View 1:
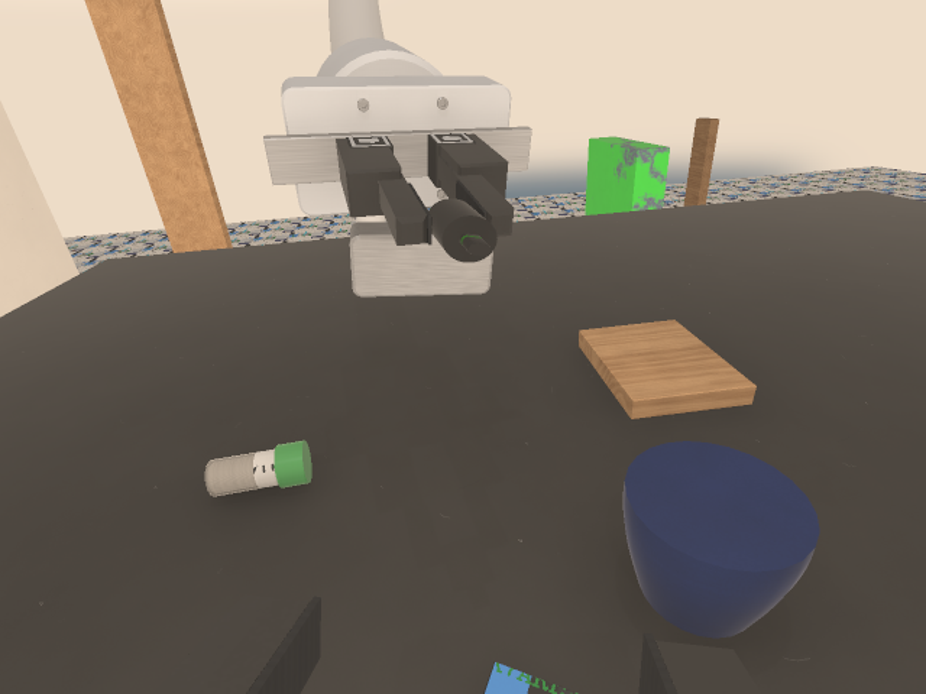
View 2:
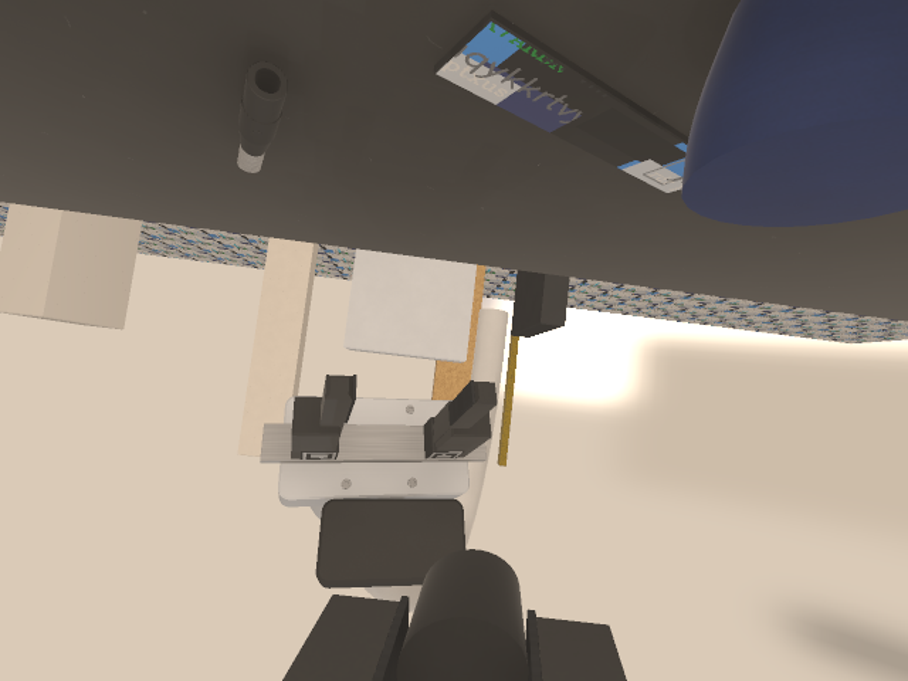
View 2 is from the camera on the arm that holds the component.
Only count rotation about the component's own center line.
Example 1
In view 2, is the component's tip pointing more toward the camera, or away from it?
away

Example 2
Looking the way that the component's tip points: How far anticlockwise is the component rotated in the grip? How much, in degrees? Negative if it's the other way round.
12

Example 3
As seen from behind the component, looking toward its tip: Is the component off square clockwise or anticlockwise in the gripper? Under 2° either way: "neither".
anticlockwise
